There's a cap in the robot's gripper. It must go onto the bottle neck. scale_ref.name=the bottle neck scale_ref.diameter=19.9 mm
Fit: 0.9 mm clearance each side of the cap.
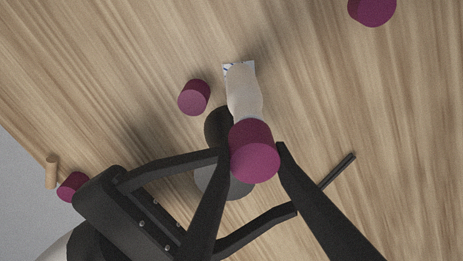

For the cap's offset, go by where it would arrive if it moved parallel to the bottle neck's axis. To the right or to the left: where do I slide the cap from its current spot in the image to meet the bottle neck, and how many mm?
To the right, 1.3 mm
